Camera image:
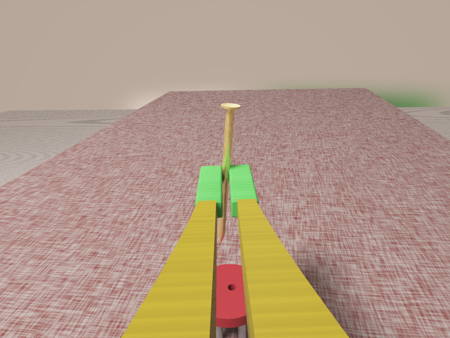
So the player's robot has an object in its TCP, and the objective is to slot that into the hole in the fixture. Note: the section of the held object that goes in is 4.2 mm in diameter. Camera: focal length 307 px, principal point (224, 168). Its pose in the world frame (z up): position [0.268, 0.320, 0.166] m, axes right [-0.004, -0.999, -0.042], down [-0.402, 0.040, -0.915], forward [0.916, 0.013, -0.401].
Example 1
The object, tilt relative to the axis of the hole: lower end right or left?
left

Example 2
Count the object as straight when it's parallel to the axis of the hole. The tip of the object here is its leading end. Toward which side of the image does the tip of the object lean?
Left

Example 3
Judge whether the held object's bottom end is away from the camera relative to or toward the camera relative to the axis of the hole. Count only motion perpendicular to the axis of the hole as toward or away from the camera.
away

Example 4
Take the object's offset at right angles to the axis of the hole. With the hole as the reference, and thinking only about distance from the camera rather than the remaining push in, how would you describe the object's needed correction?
Closer to the camera

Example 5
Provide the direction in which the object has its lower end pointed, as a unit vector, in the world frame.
[0.00, 0.11, -0.99]

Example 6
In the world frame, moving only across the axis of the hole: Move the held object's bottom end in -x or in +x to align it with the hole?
-x

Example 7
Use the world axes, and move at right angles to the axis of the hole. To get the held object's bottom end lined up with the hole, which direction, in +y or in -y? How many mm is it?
-y, 5.3 mm

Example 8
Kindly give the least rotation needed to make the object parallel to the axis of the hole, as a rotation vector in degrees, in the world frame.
[-6, 0, 0]

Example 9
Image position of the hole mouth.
(231, 287)

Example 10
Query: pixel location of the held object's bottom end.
(220, 242)

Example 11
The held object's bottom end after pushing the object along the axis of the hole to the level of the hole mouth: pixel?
(223, 281)
